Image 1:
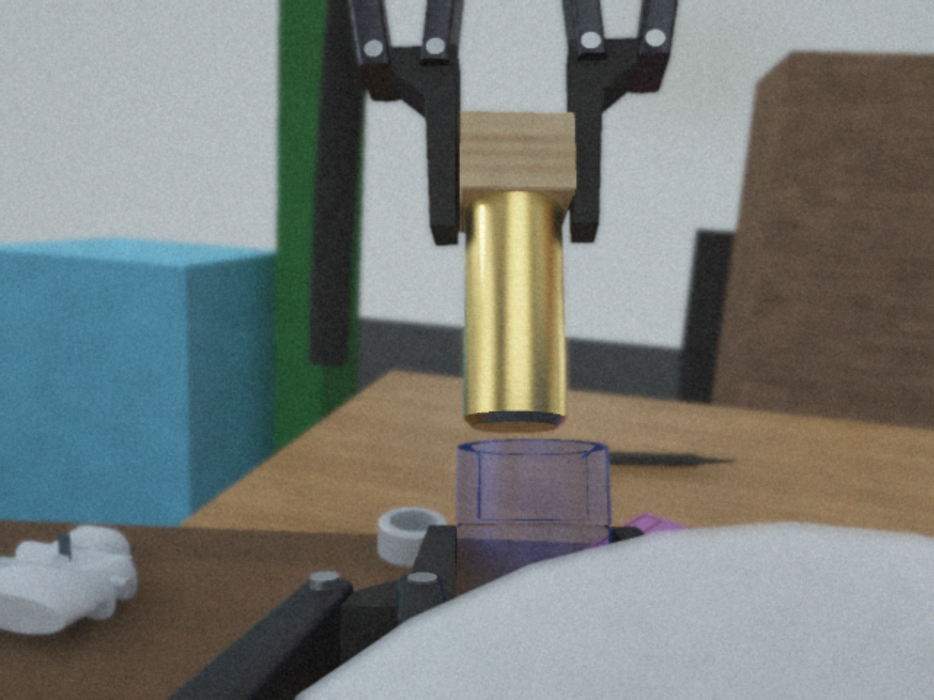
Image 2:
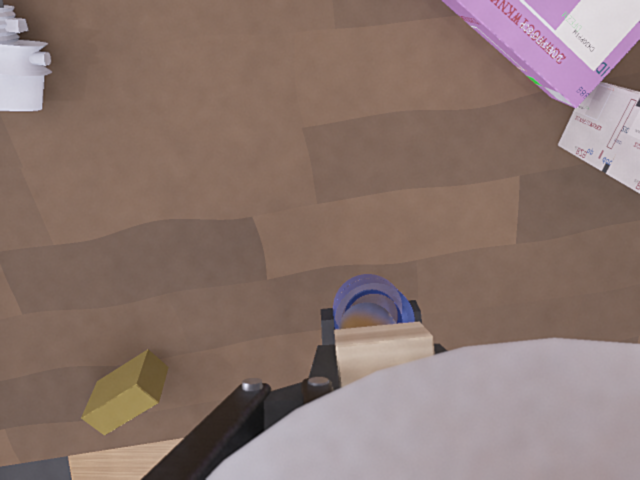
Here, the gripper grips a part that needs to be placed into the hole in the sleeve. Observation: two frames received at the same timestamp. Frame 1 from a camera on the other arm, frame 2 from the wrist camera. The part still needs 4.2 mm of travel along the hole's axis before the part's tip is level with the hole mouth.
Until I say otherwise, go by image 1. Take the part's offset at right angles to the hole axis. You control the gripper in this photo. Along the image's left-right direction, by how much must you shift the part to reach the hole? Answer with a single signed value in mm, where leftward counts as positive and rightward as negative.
-4 mm

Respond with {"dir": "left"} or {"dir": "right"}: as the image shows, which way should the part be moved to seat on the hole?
{"dir": "right"}

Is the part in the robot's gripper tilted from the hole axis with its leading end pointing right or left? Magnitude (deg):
left, 0.1°

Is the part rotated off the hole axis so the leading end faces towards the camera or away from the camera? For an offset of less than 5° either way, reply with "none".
none

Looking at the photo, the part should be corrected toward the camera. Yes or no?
No

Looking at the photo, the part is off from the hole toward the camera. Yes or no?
Yes
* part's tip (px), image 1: (514, 427)
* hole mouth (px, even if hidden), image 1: (532, 447)
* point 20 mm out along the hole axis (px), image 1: (531, 360)
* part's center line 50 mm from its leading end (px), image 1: (513, 218)
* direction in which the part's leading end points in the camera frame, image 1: [-0.01, 0.97, -0.24]
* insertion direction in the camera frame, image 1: [-0.01, 0.97, -0.24]
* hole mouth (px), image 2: (374, 322)
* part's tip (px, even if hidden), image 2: (366, 329)
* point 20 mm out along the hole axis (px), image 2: (379, 334)
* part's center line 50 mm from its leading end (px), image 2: (380, 365)
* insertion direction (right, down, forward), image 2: [0.01, -0.04, 1.00]
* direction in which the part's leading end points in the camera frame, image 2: [0.01, -0.04, 1.00]
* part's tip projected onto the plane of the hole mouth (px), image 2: (365, 327)
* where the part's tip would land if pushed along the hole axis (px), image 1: (514, 446)
